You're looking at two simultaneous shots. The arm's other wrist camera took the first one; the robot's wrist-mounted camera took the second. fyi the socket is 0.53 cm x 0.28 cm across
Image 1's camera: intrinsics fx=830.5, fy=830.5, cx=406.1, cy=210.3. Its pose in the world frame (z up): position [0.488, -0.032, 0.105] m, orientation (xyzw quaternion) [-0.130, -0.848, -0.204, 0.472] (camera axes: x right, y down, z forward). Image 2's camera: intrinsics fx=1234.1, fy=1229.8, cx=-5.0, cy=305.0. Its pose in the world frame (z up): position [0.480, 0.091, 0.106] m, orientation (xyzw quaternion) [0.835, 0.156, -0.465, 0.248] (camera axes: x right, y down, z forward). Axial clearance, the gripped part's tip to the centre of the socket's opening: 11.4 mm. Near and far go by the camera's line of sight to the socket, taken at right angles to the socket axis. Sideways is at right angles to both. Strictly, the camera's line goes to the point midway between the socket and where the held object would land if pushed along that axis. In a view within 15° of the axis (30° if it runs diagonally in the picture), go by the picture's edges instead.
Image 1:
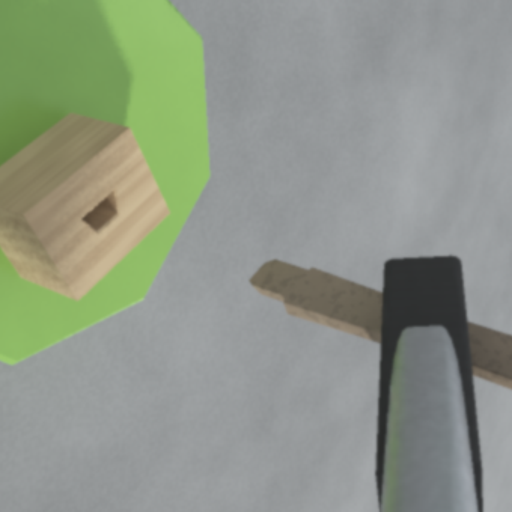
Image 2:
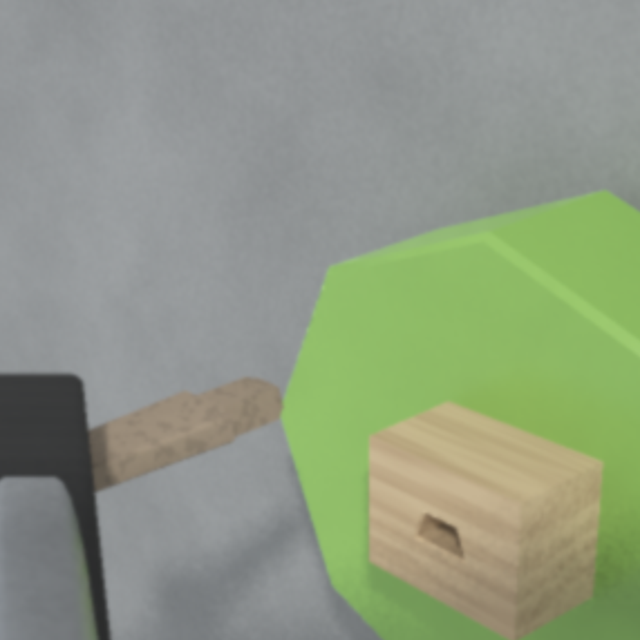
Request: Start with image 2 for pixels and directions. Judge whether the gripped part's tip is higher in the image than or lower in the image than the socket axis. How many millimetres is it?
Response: Higher, 17.1 mm

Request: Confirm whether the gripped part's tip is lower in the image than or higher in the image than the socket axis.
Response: Higher

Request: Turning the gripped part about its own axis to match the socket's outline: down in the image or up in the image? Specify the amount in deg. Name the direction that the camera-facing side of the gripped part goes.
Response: Up, 1°

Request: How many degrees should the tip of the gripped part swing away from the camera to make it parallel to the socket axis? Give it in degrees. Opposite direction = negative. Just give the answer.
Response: 0
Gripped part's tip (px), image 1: x=258, y=276
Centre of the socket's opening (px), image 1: x=104, y=213
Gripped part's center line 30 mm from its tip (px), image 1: x=463, y=345
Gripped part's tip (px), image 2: x=270, y=391
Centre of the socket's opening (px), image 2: x=439, y=535
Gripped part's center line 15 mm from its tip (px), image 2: x=130, y=446
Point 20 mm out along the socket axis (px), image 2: x=269, y=620
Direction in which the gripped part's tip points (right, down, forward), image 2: [0.86, -0.26, 0.44]
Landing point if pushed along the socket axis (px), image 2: x=365, y=354
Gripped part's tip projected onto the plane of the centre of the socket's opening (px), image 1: x=193, y=254
